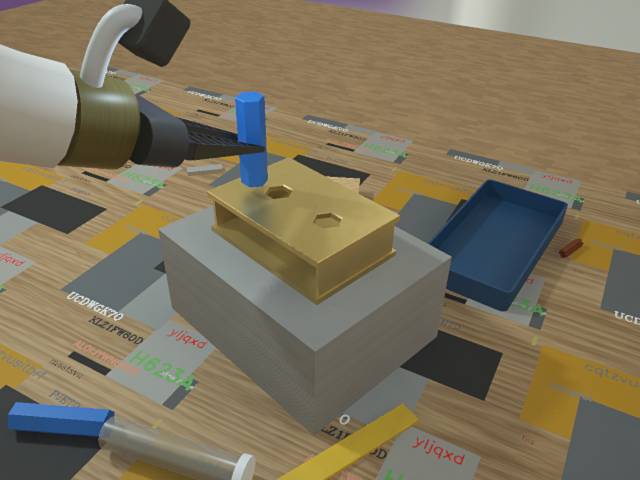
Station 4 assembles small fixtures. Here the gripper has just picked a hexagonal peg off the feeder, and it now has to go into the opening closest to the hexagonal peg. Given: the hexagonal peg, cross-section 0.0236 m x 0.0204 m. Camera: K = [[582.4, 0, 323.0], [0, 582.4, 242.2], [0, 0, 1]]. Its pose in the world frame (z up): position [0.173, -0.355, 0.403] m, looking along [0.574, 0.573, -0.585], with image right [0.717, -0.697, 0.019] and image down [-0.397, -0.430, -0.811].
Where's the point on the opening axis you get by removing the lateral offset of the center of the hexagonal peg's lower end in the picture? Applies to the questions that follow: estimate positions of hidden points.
(278, 183)

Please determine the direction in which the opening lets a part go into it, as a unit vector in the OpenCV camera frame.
[-0.02, 0.81, 0.59]

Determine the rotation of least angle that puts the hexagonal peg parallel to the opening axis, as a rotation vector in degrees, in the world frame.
[0, 0, 0]

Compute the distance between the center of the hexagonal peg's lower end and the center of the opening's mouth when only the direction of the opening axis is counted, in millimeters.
8 mm

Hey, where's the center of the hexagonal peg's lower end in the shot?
(254, 181)

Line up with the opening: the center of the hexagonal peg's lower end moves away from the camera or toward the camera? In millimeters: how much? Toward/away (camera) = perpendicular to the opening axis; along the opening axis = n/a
Toward, 5 mm

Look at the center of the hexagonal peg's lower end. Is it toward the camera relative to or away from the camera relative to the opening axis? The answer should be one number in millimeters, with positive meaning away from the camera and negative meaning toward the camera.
5

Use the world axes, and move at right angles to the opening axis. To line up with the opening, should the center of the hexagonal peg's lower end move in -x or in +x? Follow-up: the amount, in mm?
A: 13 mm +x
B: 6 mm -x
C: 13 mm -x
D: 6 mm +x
A

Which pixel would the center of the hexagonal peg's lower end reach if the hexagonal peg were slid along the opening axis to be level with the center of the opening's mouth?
(255, 189)

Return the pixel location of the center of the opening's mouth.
(278, 191)

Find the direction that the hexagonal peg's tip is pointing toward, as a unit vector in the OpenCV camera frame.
[-0.02, 0.81, 0.59]

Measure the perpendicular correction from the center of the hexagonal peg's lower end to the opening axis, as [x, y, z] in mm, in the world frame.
[13.1, -16.3, 0.0]

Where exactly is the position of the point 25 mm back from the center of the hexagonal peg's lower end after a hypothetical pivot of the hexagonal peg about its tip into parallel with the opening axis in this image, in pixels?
(253, 155)

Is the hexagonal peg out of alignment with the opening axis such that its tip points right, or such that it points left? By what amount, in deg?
0.0°

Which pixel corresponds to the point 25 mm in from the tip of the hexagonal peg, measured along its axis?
(253, 155)

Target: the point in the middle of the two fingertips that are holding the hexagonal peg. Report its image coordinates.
(254, 143)
